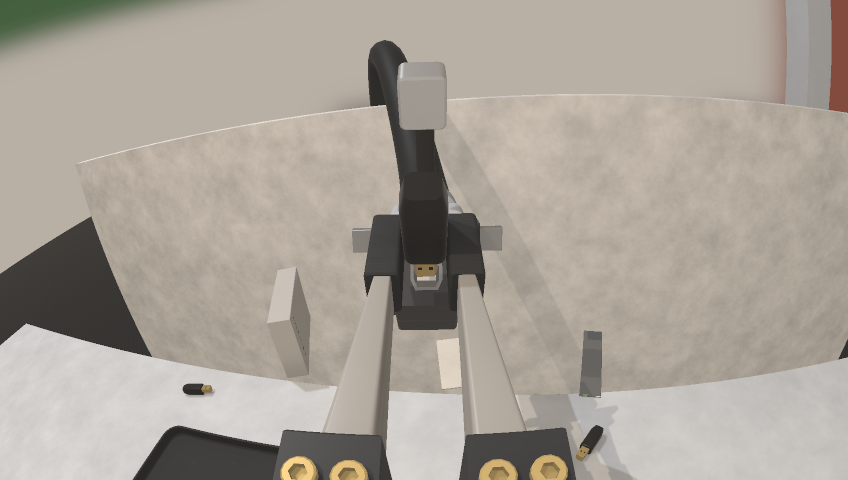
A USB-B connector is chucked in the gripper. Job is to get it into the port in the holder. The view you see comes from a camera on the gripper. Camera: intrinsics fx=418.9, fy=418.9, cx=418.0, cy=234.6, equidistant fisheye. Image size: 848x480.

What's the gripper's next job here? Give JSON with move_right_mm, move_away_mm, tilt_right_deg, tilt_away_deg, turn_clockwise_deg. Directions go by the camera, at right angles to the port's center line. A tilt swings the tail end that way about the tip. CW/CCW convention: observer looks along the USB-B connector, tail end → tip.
{"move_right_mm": 0.2, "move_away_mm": -0.1, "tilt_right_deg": 0, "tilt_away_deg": 0, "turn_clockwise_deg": 0}
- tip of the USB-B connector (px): (425, 267)
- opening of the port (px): (426, 276)
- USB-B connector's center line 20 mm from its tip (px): (424, 233)
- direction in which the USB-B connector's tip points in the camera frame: [0.03, 0.55, 0.84]
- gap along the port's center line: 6 mm
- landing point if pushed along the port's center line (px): (425, 276)
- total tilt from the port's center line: 0 degrees
